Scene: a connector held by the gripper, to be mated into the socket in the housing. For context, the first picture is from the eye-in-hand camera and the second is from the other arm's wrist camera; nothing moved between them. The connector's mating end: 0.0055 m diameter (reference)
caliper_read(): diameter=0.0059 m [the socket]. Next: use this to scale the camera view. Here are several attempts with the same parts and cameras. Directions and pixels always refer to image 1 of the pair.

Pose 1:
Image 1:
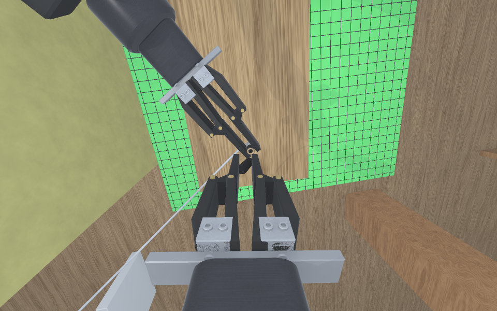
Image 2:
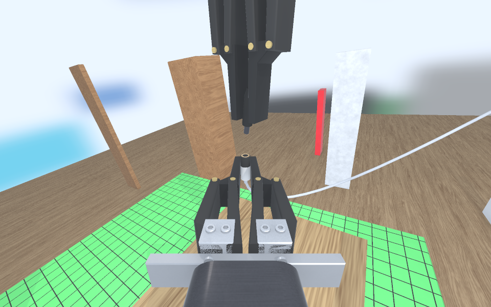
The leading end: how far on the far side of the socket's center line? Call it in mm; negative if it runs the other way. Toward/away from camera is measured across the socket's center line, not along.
2.1
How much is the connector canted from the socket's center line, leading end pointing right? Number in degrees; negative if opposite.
13

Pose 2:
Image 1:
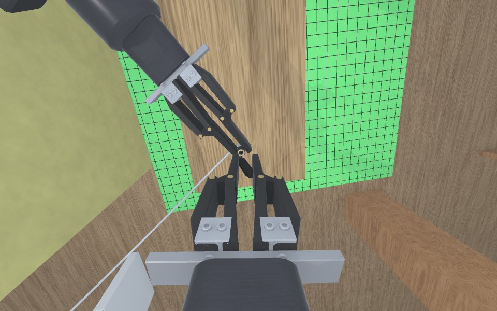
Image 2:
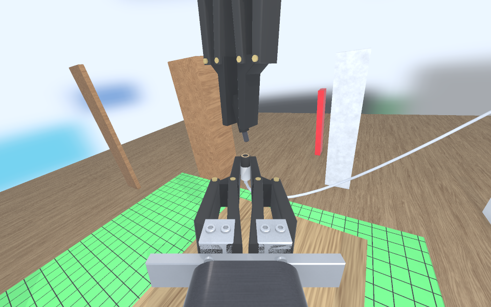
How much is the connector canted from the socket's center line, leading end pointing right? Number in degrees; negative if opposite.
-17

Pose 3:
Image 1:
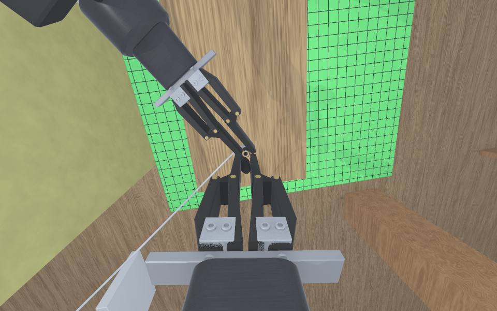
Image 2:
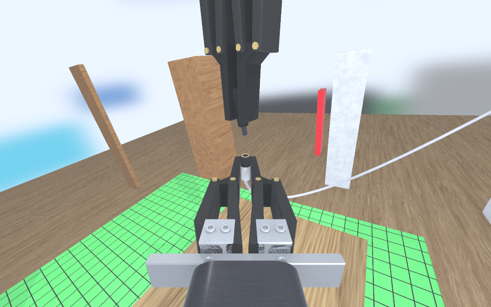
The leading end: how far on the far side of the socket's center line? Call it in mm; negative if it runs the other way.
-1.2
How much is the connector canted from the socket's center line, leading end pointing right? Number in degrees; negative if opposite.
-2

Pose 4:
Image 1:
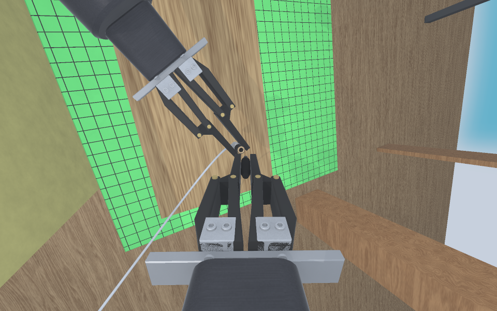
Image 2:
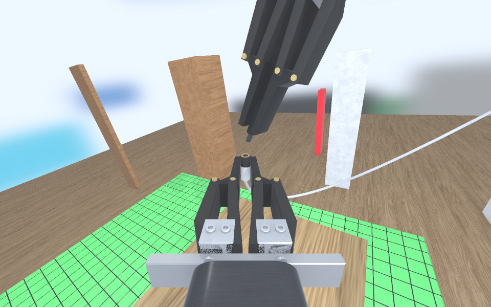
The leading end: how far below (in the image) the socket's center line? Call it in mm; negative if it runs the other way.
6.5
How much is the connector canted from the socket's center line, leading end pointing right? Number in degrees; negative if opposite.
19
